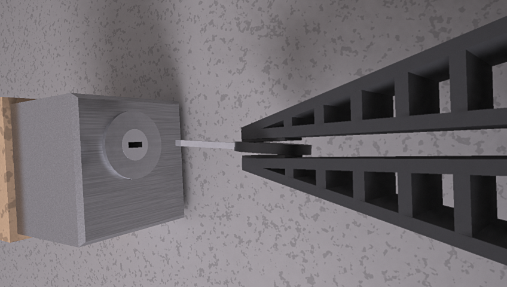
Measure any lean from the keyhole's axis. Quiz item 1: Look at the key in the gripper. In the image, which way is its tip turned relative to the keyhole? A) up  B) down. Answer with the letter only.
A
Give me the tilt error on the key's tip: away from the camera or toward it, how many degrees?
Toward the camera, 20°
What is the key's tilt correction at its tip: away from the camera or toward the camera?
The tip needs 20° away from the camera.
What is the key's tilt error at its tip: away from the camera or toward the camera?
The tip is off by 20° toward the camera.
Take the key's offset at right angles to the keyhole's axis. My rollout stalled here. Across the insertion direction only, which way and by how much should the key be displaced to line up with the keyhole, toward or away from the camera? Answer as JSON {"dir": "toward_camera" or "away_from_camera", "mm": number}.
{"dir": "away_from_camera", "mm": 4.4}
